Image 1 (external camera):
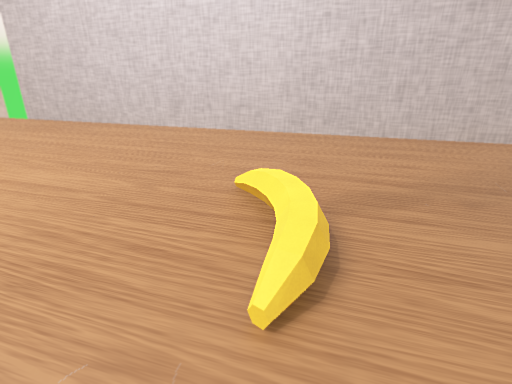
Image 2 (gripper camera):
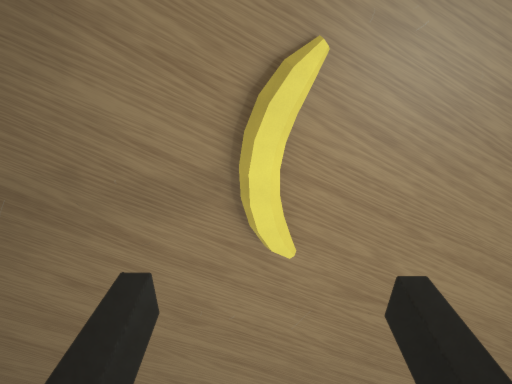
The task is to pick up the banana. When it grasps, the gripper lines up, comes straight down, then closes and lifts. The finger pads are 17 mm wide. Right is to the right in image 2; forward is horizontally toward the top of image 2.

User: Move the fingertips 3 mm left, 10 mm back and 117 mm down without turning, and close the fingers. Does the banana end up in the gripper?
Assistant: Yes.

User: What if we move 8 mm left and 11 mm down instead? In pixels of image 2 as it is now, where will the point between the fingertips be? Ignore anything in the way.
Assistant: (246, 269)

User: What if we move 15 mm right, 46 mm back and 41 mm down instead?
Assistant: (295, 298)

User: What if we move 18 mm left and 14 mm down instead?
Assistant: (219, 264)

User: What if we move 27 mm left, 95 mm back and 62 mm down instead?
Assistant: (222, 328)
